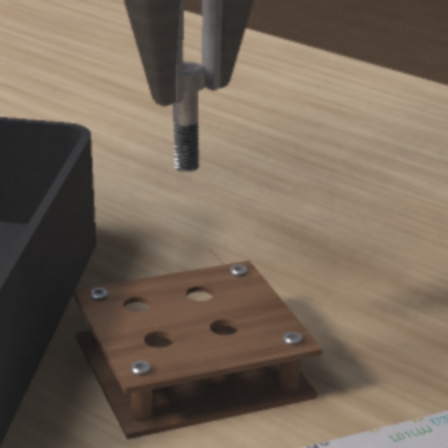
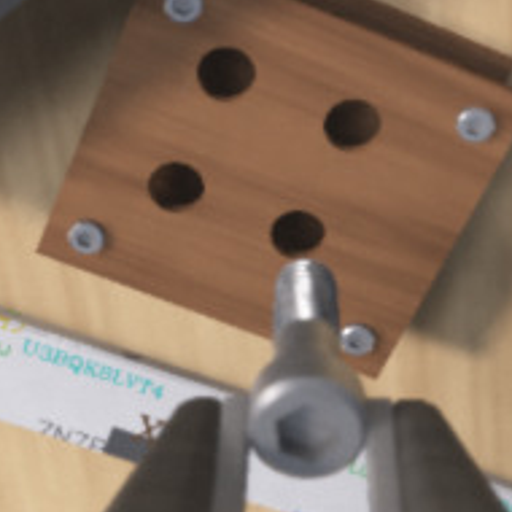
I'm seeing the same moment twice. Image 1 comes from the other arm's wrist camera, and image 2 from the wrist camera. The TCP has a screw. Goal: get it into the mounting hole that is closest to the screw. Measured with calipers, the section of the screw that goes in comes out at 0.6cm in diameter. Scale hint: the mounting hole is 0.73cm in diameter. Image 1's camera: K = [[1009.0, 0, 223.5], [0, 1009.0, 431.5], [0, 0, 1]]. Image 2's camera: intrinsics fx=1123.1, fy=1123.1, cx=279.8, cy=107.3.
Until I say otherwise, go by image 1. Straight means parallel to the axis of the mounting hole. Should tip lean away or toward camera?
away
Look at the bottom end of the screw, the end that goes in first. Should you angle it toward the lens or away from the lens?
away
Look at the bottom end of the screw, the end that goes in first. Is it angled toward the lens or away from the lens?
toward
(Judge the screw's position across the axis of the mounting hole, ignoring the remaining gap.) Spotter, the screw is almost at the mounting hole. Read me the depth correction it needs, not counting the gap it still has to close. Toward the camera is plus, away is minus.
-4 mm
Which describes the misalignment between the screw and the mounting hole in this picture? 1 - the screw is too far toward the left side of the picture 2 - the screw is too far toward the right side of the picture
1
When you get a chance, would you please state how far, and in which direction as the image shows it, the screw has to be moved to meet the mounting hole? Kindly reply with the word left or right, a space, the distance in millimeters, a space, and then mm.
right 4 mm
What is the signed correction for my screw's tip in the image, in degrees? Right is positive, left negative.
-2°
